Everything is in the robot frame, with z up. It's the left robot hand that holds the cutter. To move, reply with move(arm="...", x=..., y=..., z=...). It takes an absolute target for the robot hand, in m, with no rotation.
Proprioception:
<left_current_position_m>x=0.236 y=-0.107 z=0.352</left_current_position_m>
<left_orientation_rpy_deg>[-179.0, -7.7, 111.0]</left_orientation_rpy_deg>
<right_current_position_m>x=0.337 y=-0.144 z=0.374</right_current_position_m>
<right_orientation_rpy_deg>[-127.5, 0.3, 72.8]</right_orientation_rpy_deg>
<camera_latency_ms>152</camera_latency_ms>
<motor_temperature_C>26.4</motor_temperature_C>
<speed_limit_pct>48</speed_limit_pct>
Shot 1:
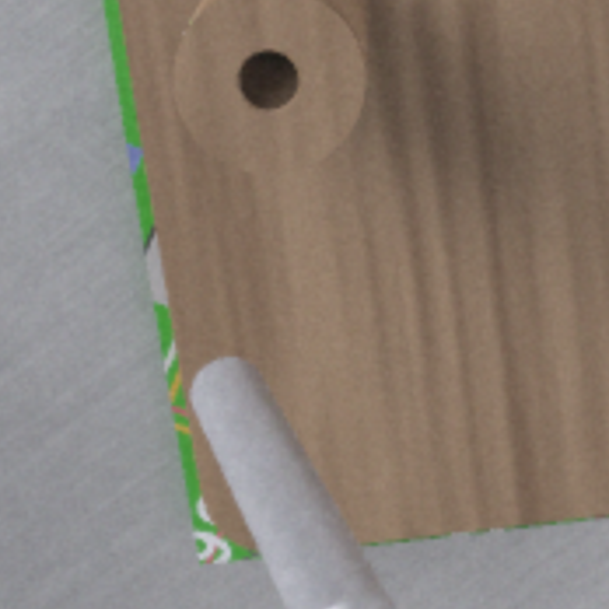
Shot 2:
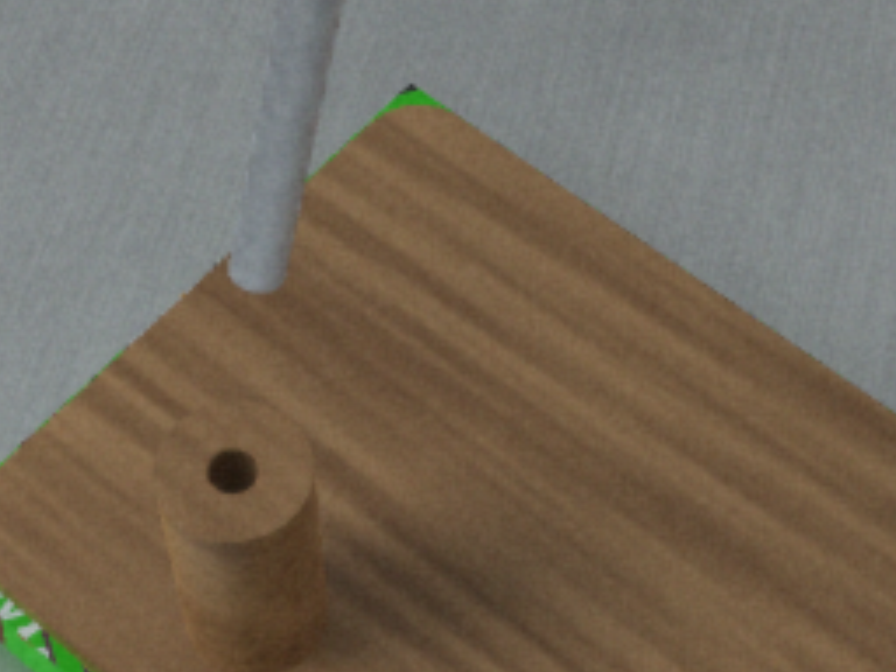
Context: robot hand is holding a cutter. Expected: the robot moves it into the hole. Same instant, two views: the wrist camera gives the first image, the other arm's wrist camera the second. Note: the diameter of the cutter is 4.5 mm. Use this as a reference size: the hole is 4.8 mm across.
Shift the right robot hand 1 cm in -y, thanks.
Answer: move(arm="right", x=0.337, y=-0.154, z=0.374)
